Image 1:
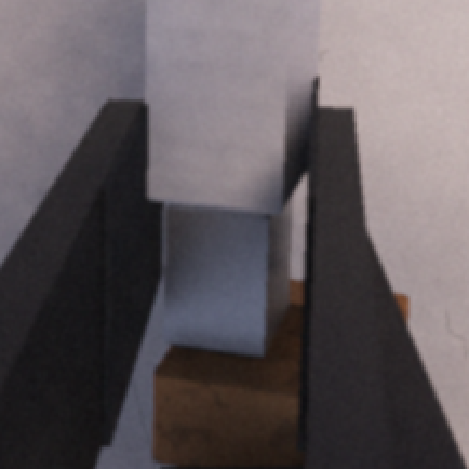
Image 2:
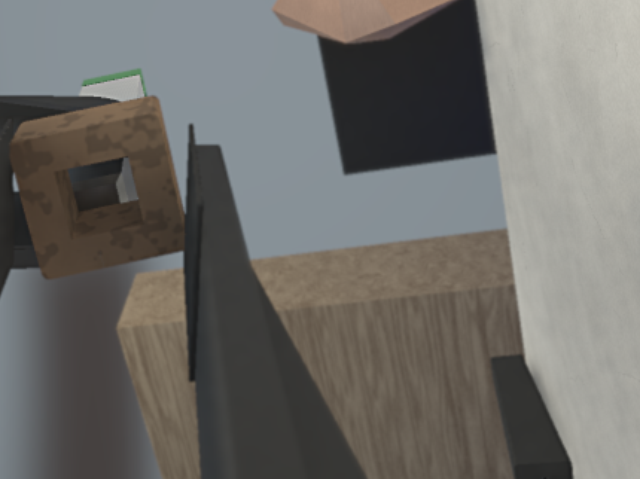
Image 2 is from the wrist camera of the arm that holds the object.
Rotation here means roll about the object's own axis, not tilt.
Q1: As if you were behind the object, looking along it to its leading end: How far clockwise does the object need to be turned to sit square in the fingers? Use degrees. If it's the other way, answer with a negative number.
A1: 13.9
